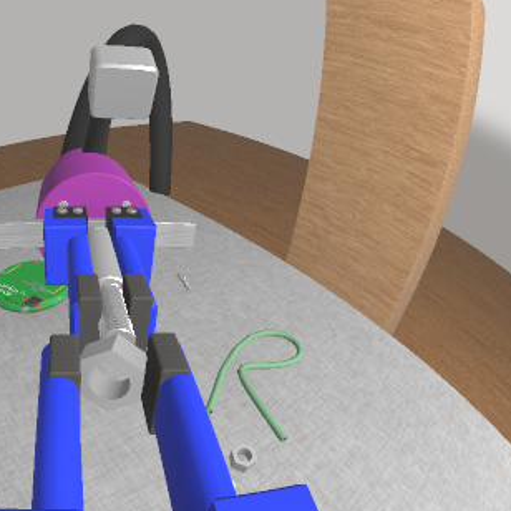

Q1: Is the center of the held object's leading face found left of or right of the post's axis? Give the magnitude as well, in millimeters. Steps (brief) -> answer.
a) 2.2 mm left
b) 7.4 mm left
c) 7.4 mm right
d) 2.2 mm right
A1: Leading end at (115, 364), post at (118, 343)
Gap along the axis ≈ 9.8 mm
Pushed straight on, it lands at (112, 344)
Its miss has a component of 6.5 px left
Scale that way ≈ 3.0 px/mm
Offset = 6.5 / 3.0 = 2.2 mm
Final answer: a
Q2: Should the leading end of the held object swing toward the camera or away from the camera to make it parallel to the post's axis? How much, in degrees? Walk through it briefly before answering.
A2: Leading end at (115, 364)
10 mm back along its center line: (108, 381)
If it were straight, that would be at (119, 387)
The difference has a component of 5.4 px toward the camera
At about 2.34 px/mm, that's 5.4 / 2.34 = 2.3 mm
Its back end leans asin(2.3 / 10) = 13° that way, so its leading end points away from the camera
Final answer: toward, 13°
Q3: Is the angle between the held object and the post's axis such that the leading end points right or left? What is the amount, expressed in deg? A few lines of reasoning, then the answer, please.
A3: Leading end at (115, 364)
10 mm back along its center line: (108, 381)
If it were straight, that would be at (119, 387)
The difference has a component of 9.4 px left
At about 3.41 px/mm, that's 9.4 / 3.41 = 2.8 mm
Its back end leans asin(2.8 / 10) = 16° that way, so its leading end points right
Final answer: right, 16°
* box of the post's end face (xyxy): [101, 329, 135, 356]
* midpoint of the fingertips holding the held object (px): (111, 366)
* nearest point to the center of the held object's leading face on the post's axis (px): (122, 363)
